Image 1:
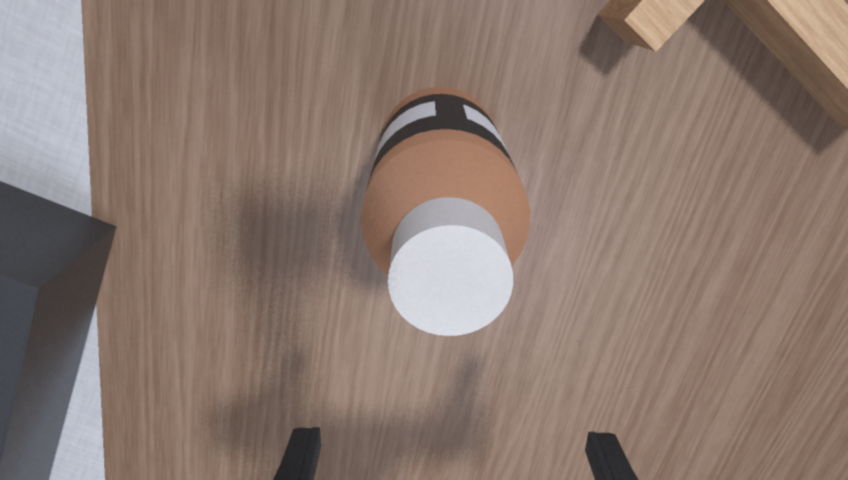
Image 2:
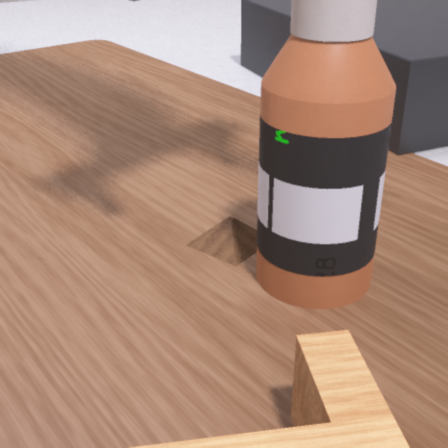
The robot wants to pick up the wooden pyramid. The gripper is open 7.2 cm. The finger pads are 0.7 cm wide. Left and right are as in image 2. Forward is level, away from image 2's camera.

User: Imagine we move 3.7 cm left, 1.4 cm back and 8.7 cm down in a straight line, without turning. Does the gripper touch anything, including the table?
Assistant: No
